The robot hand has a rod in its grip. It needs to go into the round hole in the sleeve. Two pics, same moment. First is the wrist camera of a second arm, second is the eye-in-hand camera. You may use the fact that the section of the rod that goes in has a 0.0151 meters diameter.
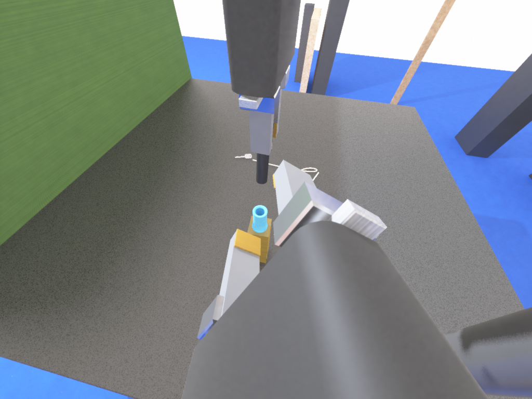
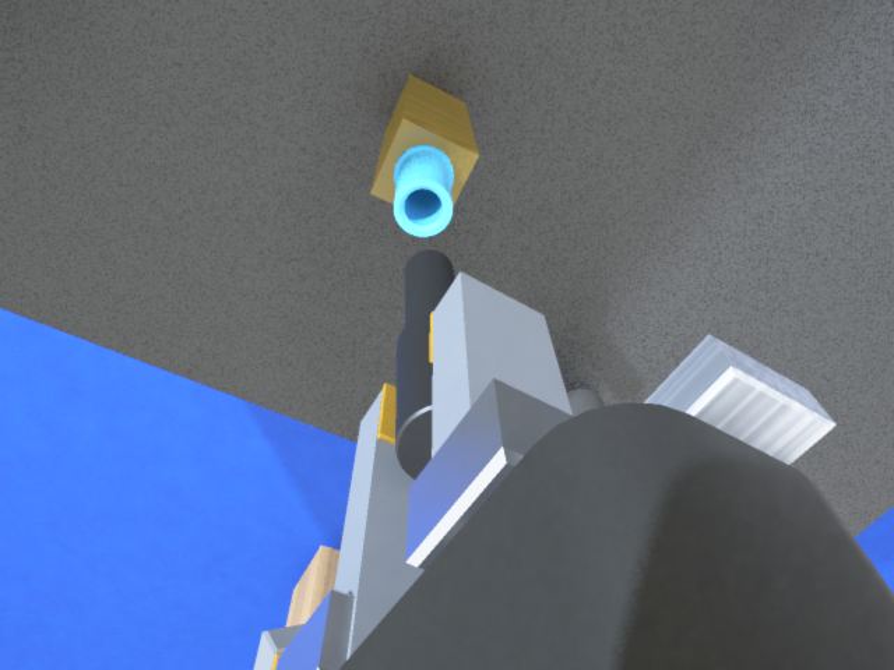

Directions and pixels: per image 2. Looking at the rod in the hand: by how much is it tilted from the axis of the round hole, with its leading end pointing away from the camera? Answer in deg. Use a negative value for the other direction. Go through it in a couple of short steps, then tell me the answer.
Leading end at x=428, y=271
20 mm back along its center line: x=431, y=297
If it were straight, that would be at x=429, y=301
The difference has a component of 4.2 px nearer to the camera
At about 3.18 px/mm, that's 4.2 / 3.18 = 1.3 mm
Its rear end leans asin(1.3 / 20) = 4° that way, so its leading end points further from the camera
Answer: +4

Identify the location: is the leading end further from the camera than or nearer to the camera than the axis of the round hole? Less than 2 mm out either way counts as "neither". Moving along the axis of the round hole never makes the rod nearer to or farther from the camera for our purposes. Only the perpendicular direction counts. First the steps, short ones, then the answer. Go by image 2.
Image 2: leading end at x=428, y=271, round hole at x=423, y=209
Image 1: leading end at x=261, y=181, round hole at x=260, y=211
Let g be the gap along the axis, d the offset away from image 2's camera, and s the offset to the right in image 2
s ≈ 2.2 mm
In image 2 it looks 18.7 mm out along the axis: 0.33 g + 0.94 d - 0.01 s = 18.7
In image 1 it looks 40.6 mm out along the axis: 0.57 g - 0.8 d + 0.21 s = 40.6
Solving: g = 65.9 mm, d = -3.2 mm
Answer: nearer

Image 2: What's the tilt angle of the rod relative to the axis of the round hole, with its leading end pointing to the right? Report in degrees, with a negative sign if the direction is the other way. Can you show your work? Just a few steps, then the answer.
Leading end at x=428, y=271
20 mm back along its center line: x=431, y=297
If it were straight, that would be at x=429, y=301
The difference has a component of 2.8 px to the right
At about 3.58 px/mm, that's 2.8 / 3.58 = 0.8 mm
Its rear end leans asin(0.8 / 20) = 2° that way, so its leading end points to the left
Answer: -2

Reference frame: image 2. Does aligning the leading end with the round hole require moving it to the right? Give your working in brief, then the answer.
Leading end at x=428, y=271, round hole at x=423, y=209
Gap along the axis ≈ 65.9 mm
Pushed straight in, it lands at x=428, y=200
Its miss has a component of 5.4 px to the right
Scale that way ≈ 2.51 px/mm
Offset = 5.4 / 2.51 = 2.2 mm
Answer: no
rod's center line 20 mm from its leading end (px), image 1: x=262, y=169
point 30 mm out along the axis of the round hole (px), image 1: x=260, y=199
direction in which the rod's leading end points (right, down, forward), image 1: [-0.06, 0.67, 0.74]
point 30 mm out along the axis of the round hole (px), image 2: x=422, y=237
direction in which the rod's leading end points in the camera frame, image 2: [-0.07, -0.46, 0.89]
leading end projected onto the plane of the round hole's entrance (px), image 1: x=260, y=209

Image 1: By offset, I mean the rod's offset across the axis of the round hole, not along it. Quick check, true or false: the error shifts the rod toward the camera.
False
